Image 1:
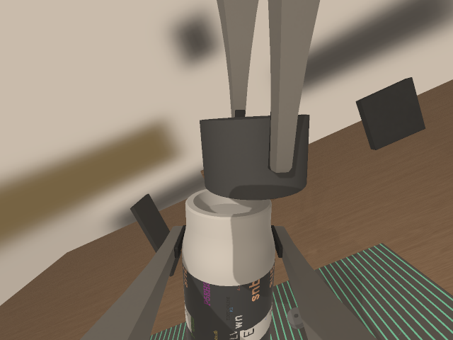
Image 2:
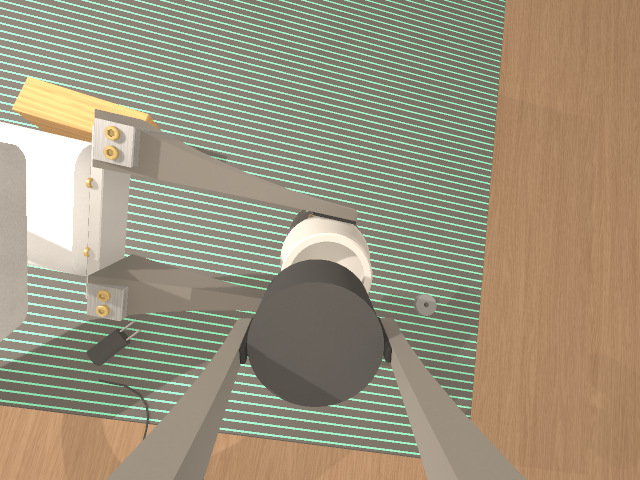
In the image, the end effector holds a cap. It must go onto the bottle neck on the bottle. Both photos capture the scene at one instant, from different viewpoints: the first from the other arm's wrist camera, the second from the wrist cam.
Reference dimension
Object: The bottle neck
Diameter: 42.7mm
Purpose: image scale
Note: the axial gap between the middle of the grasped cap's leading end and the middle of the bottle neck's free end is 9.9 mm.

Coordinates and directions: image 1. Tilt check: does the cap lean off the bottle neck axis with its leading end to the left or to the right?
Right

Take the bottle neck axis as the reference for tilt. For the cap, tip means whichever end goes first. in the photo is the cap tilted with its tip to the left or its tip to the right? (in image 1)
right

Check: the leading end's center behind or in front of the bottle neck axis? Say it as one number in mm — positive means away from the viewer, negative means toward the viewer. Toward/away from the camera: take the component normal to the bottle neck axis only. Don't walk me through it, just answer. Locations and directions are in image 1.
-1.3

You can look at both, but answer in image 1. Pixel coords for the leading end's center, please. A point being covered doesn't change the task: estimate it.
(254, 181)

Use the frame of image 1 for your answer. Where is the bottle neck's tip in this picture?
(228, 199)

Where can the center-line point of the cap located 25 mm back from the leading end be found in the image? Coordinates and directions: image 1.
(253, 128)

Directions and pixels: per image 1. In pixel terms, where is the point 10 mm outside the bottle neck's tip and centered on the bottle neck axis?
(228, 180)

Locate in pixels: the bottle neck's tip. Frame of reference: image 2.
(326, 278)

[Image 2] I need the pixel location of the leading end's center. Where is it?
(316, 311)

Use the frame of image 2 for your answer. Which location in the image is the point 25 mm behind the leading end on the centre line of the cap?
(315, 340)

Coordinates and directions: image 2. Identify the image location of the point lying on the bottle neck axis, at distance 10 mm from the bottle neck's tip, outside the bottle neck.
(327, 286)

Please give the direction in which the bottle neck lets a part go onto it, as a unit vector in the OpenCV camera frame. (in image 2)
[-0.02, -0.26, 0.97]

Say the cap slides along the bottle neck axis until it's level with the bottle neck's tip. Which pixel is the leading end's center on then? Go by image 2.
(316, 301)

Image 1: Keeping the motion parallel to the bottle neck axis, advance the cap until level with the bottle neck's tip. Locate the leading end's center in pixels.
(253, 200)

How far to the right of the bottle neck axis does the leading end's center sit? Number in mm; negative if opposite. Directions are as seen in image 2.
-5.1

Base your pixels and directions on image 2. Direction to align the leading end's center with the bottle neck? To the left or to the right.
Right
